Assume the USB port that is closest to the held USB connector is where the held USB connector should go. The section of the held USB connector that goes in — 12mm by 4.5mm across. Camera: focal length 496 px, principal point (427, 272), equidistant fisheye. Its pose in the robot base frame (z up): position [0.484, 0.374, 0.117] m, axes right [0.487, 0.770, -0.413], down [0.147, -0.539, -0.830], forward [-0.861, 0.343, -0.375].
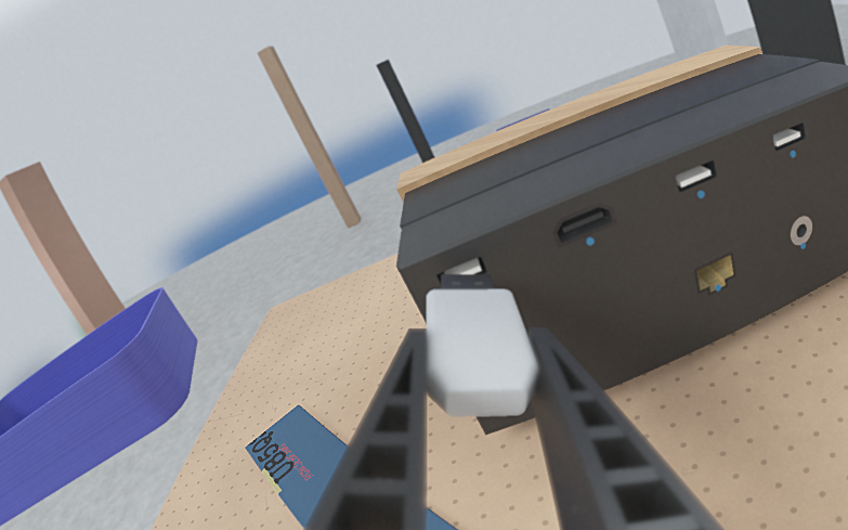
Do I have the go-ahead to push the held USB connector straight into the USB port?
No. Twist the held USB connector 24° anticlockwise, as seen from its rear end. Then push it straight in.

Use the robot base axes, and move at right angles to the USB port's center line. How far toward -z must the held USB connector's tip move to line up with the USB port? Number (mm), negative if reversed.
0

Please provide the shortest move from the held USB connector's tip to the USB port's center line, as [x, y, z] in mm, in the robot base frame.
[-0.3, -0.5, -0.3]

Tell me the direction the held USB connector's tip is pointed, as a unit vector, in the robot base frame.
[-0.85, 0.52, -0.02]

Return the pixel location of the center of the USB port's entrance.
(461, 273)

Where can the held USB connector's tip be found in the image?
(465, 282)

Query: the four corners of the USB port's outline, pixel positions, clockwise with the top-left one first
(435, 274), (480, 256), (487, 272), (443, 290)

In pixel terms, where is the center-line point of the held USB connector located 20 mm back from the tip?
(472, 321)

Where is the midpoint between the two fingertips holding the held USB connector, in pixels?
(477, 351)

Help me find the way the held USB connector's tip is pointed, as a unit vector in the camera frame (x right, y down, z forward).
[0.00, -0.39, 0.92]

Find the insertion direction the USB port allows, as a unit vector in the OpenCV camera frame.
[0.00, -0.41, 0.91]

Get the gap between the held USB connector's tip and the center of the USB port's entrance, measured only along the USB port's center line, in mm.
6

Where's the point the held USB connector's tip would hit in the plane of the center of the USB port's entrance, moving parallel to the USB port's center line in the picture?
(463, 271)

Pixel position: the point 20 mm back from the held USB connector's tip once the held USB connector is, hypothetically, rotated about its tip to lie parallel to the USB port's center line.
(471, 324)
